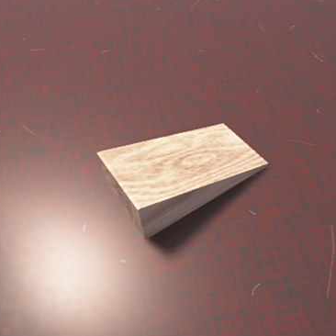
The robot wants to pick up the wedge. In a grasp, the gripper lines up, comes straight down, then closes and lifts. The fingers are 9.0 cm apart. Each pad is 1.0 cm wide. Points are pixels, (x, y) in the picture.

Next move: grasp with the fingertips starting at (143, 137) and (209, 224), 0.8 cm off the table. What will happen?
It's held firmly, and lifts cleanly.
